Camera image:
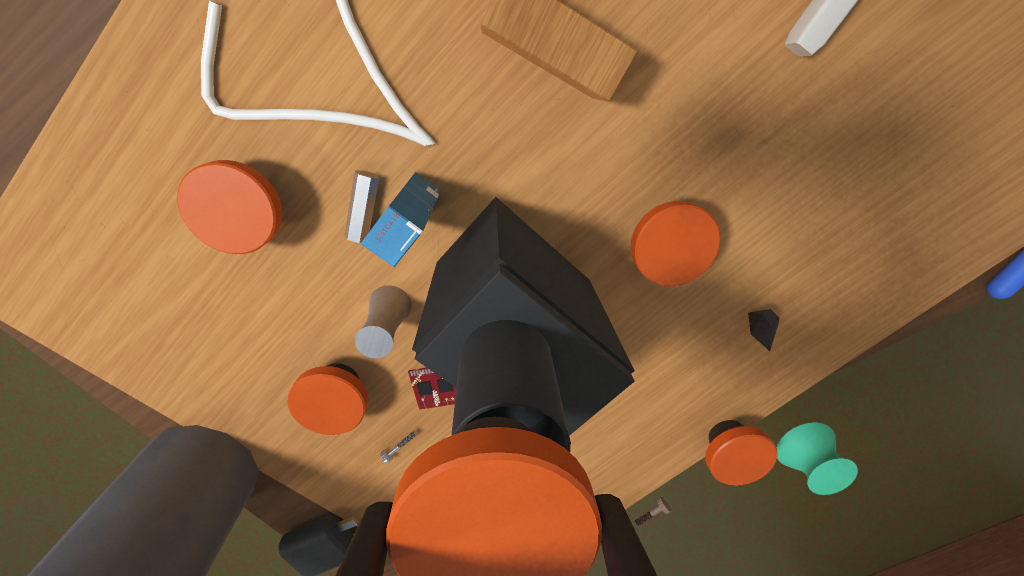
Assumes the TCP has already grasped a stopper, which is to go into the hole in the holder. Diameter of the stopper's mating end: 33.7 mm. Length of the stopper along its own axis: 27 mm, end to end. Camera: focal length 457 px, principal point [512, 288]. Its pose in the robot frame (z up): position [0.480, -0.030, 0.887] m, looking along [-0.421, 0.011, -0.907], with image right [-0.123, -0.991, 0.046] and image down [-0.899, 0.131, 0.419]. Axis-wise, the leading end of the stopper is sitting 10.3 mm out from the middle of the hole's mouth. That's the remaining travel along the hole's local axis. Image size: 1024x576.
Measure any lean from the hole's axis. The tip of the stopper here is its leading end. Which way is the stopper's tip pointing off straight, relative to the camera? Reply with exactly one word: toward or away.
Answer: away
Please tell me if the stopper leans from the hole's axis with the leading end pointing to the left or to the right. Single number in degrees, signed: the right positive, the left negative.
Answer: 0
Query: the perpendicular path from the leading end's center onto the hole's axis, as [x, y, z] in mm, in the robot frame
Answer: [-8.3, -4.0, 0.0]
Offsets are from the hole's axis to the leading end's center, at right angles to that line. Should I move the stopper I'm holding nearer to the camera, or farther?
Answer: I should move it farther.
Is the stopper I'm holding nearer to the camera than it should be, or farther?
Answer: It's nearer than it should be.
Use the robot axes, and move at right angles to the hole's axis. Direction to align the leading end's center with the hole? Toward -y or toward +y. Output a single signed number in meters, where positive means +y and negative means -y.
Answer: -0.004
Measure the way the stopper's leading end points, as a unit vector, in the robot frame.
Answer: [-0.09, 0.01, -1.00]
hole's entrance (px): [510, 451]
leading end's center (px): [493, 458]
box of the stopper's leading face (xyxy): [444, 416, 542, 496]
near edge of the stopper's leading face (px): [492, 416]
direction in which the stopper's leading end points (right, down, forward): [-0.05, -0.33, 0.94]
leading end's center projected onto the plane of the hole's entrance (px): [493, 431]
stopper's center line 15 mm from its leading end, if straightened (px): [494, 504]
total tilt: 5°
